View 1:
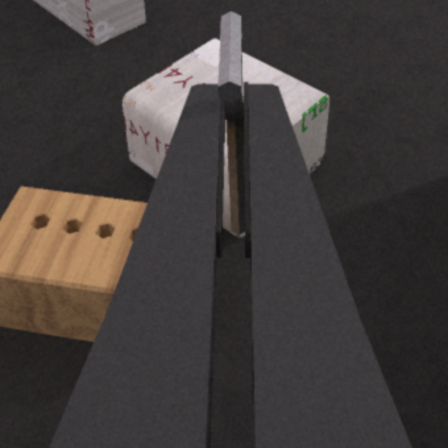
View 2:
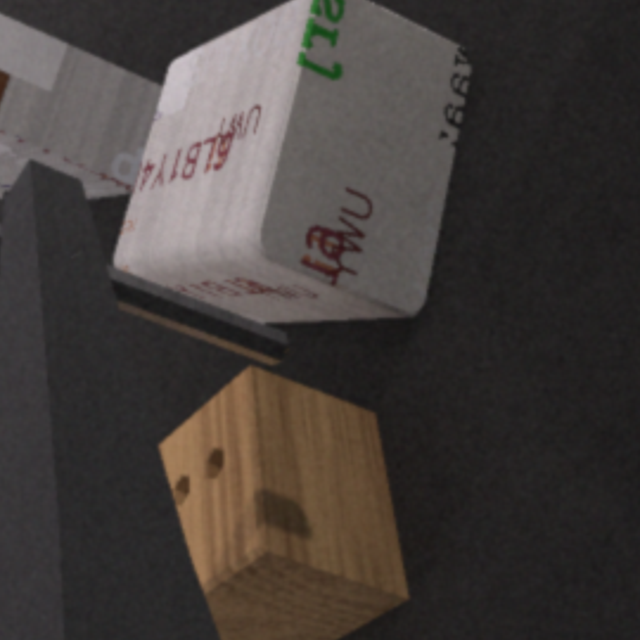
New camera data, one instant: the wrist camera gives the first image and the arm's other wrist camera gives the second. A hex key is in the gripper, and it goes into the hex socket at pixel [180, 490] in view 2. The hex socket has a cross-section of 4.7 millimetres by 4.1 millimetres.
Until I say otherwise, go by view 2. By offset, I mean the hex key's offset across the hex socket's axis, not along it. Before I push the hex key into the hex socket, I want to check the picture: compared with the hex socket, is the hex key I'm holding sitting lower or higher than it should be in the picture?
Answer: higher
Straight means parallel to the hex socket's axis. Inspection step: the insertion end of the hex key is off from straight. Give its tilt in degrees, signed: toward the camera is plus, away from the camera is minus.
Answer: 2°
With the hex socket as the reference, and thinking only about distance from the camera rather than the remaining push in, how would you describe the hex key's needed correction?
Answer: Further from the camera
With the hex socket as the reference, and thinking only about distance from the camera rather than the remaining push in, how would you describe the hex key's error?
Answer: Closer to the camera than the target
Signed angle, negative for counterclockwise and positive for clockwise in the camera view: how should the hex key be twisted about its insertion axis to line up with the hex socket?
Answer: 9°
